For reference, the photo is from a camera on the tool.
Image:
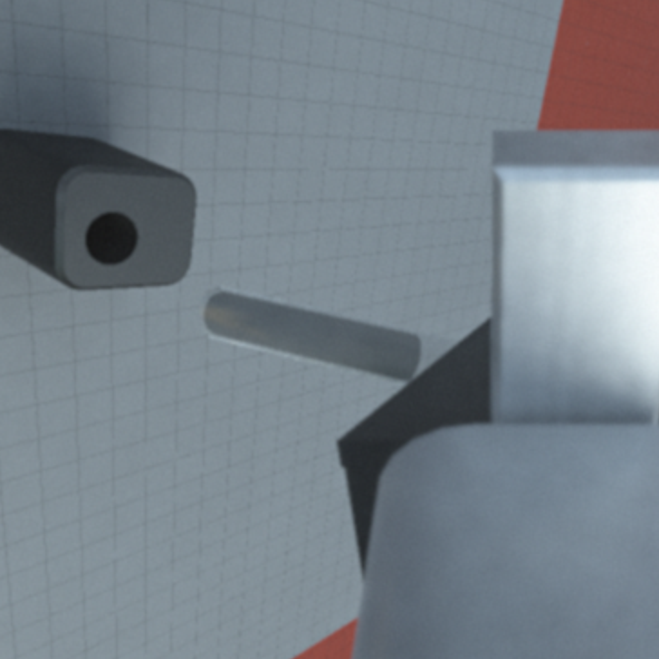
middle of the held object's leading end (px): x=213, y=311
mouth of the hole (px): x=112, y=238
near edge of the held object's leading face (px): x=199, y=303
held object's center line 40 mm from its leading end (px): x=411, y=358
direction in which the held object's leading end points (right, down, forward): [-0.93, -0.23, 0.28]
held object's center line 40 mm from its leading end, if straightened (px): x=369, y=395
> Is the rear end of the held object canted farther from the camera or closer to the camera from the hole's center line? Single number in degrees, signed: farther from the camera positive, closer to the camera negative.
11.3
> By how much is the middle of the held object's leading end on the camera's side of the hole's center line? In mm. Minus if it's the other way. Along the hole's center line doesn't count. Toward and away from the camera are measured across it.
1.5
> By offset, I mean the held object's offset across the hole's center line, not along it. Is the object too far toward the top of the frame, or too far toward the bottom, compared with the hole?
Too far toward the bottom
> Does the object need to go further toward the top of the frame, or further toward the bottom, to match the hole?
Further toward the top
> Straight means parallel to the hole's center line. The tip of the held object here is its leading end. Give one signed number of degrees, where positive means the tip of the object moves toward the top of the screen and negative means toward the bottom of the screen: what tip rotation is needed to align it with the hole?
12.6
